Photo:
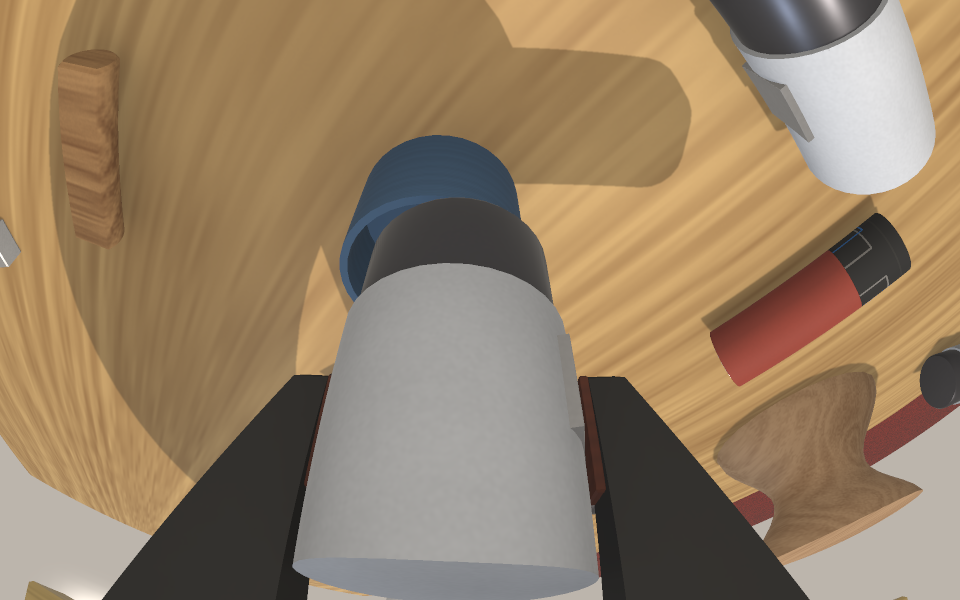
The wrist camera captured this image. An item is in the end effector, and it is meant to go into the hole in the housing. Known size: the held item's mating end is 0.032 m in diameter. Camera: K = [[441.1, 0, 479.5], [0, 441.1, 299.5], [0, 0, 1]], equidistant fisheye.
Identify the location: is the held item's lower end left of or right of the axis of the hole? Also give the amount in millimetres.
right, 4.7 mm

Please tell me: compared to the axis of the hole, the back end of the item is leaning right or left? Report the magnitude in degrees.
left, 1°

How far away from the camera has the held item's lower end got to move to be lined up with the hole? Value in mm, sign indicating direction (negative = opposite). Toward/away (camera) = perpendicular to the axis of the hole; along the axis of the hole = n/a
3.1

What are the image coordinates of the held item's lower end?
(458, 267)

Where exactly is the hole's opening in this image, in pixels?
(432, 277)

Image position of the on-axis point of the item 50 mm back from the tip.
(446, 551)

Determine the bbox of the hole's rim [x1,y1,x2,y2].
[347, 203, 519, 334]

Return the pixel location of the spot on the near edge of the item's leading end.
(465, 197)

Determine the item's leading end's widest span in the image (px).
164 px

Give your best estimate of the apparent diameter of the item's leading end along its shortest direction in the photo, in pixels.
125 px

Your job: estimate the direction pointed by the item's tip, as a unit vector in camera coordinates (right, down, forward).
[0.00, -0.70, 0.71]

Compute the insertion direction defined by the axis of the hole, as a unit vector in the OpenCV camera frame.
[-0.01, -0.70, 0.71]

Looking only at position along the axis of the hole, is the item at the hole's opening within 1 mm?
yes

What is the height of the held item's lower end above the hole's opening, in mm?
0.4 mm

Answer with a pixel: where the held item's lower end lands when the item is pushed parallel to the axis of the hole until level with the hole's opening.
(458, 266)

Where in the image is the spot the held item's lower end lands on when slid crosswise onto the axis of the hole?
(432, 278)
